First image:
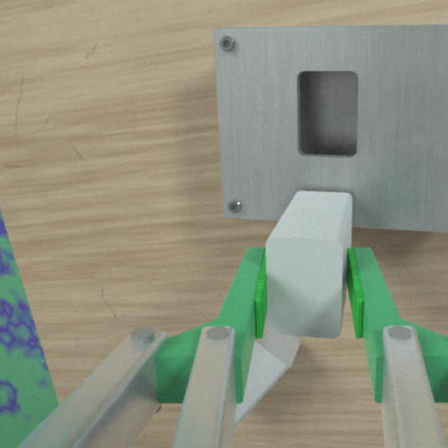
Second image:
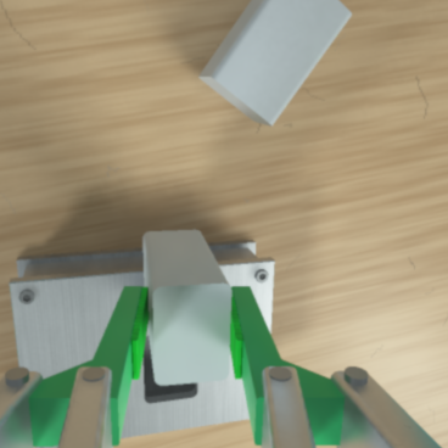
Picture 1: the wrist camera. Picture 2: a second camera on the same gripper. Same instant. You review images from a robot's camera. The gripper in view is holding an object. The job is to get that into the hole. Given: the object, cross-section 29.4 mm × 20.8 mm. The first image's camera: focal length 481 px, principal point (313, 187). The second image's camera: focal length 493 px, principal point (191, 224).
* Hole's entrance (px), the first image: (327, 115)
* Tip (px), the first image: (323, 230)
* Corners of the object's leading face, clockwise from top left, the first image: (295, 190), (352, 192), (350, 268), (295, 265)
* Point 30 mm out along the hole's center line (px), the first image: (309, 126)
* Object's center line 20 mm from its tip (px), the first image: (316, 250)
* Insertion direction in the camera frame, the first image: [0.20, -0.25, 0.95]
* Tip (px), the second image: (172, 269)
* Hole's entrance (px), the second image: (171, 367)
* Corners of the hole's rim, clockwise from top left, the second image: (142, 336), (197, 330), (197, 396), (144, 404)
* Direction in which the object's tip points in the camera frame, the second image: [-0.15, -0.29, 0.95]
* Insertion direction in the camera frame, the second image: [-0.22, -0.28, 0.94]
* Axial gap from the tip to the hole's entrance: 2.8 mm
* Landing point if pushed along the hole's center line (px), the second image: (171, 266)
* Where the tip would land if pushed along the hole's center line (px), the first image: (324, 227)
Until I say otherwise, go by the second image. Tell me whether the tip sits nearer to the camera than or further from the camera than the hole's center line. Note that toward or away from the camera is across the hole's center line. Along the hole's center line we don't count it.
Nearer
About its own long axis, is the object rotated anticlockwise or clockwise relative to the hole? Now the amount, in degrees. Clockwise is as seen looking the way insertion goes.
0.4 degrees clockwise
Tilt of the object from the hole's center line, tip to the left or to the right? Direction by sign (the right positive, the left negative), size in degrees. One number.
+3.8
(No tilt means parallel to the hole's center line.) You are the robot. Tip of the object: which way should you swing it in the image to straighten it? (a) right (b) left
b
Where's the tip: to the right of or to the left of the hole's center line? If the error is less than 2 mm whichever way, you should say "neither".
Right
